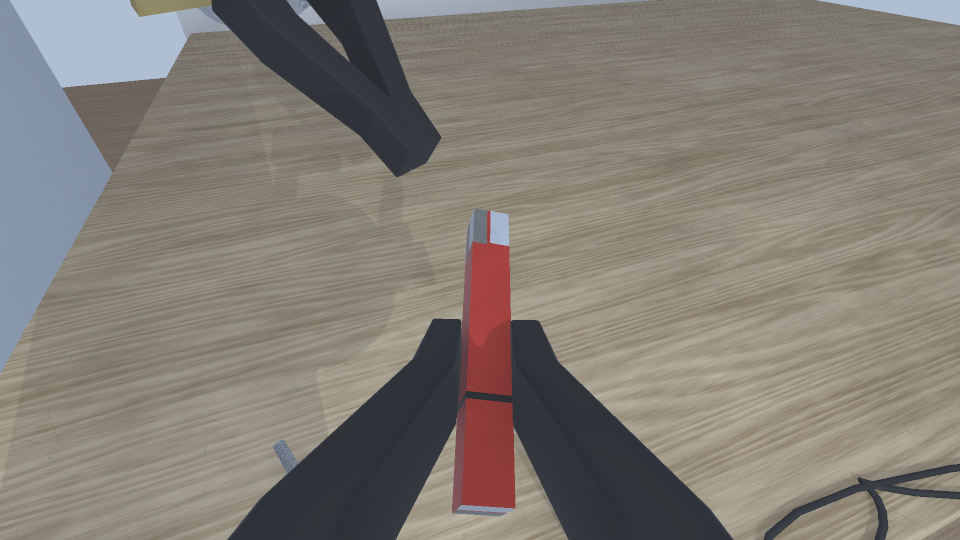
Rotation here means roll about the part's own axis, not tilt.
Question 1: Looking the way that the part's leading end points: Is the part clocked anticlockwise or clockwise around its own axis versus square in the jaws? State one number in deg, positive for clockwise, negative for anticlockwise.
+13
